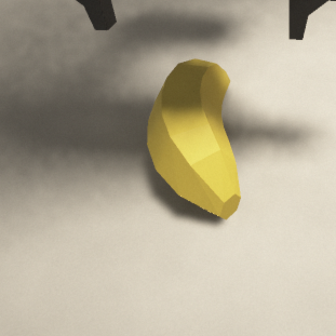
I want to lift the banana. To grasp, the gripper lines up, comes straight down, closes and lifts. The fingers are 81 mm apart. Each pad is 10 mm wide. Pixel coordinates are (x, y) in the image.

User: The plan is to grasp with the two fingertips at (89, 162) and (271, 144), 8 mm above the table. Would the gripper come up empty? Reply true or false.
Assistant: false
